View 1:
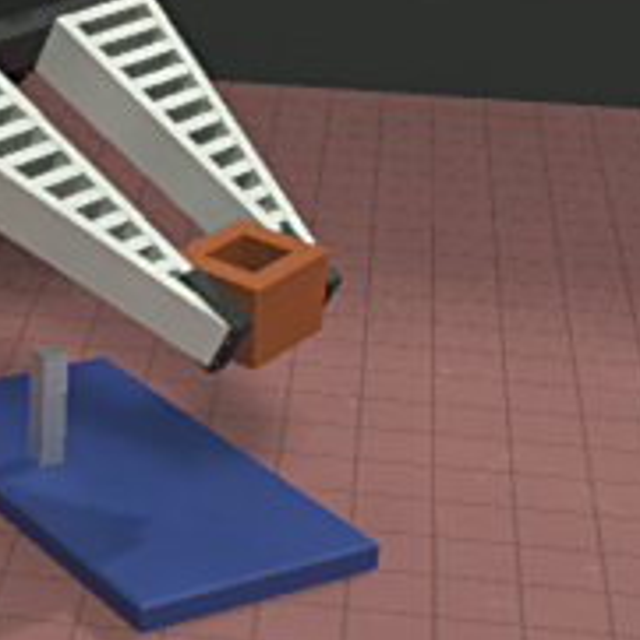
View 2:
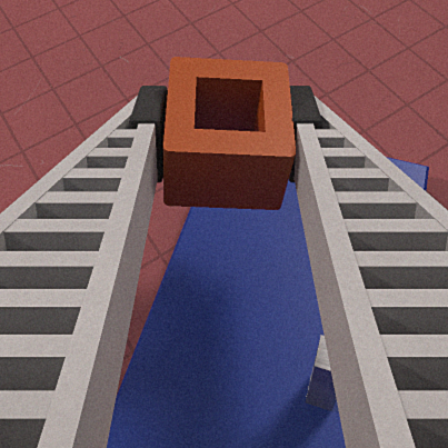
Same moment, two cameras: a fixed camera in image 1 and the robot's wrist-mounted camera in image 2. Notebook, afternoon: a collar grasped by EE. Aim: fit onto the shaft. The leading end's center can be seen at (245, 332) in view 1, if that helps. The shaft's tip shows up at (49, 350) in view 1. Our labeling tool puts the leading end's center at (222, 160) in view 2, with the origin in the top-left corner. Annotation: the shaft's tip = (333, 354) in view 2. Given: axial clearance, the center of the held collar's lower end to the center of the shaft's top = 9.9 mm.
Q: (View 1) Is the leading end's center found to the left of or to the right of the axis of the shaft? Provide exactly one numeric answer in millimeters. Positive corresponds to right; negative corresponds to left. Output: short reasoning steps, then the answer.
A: Leading end at (245, 332), shaft at (49, 350)
Gap along the axis ≈ 9.9 mm
Pushed straight on, it lands at (241, 373)
Its miss has a component of 192.9 px right
Scale that way ≈ 4.43 px/mm
Offset = 192.9 / 4.43 = 43.5 mm
Answer: 43.5
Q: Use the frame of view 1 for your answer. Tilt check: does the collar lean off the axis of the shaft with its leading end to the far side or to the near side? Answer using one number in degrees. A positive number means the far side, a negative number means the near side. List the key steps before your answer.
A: Leading end at (245, 332)
10 mm back along its center line: (246, 291)
If it were straight, that would be at (248, 289)
The difference has a component of 1.8 px to the near side
At about 1.68 px/mm, that's 1.8 / 1.68 = 1.1 mm
Its rear end leans asin(1.1 / 10) = 6° that way, so its leading end points to the far side
Answer: 6
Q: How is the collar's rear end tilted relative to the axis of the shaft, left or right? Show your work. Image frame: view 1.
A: Leading end at (245, 332)
10 mm back along its center line: (246, 291)
If it were straight, that would be at (248, 289)
The difference has a component of 1.9 px left
At about 4.6 px/mm, that's 1.9 / 4.6 = 0.4 mm
Its rear end leans asin(0.4 / 10) = 2° that way, so its leading end points right
Answer: Left
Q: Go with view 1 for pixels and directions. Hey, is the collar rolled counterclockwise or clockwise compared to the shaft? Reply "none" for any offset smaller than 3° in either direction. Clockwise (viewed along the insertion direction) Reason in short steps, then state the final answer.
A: Across its leading end, its midline runs from (201, 315) to (289, 350)
Matched to the shaft, that would run from (213, 310) to (277, 355)
So it's rolled about 17° counterclockwise
Answer: Counterclockwise
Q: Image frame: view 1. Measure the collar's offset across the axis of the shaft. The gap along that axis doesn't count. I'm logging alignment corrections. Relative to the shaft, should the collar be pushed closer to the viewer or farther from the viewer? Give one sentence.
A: It should be pushed farther from the viewer.
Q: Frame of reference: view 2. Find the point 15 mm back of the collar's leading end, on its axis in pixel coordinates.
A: (228, 117)
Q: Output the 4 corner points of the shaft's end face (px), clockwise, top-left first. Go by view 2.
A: (320, 334), (351, 344), (346, 375), (314, 365)
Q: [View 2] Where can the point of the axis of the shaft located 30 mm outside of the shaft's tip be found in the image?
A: (352, 293)
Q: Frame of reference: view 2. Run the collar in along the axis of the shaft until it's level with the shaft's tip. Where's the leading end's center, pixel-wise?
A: (224, 184)
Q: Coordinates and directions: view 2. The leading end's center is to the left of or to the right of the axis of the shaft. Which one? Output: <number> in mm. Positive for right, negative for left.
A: -25.0
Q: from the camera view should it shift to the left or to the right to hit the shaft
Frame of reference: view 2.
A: to the right
